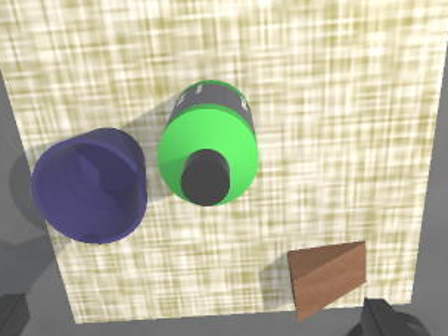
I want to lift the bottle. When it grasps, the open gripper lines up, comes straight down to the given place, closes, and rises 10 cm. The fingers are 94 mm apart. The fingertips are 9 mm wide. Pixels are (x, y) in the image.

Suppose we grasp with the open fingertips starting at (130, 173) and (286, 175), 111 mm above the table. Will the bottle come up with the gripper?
Yes
